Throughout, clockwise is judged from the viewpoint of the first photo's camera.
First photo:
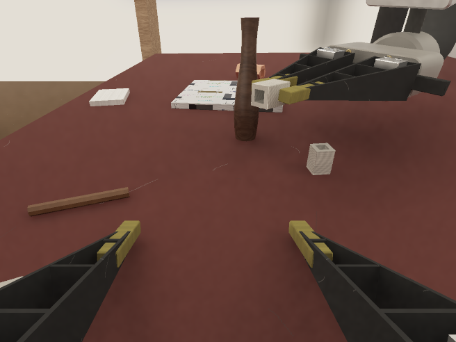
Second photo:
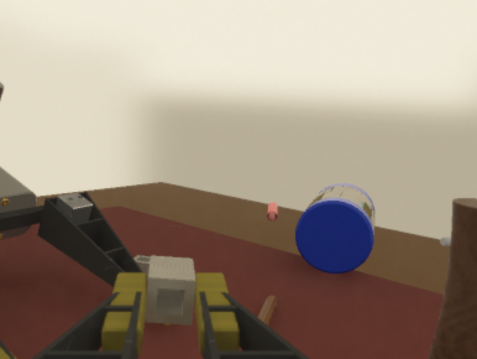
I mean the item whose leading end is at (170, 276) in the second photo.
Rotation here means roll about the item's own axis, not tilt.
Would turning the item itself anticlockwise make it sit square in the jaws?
No

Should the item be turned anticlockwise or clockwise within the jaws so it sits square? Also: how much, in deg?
4 deg clockwise

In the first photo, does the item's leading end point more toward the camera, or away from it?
Toward
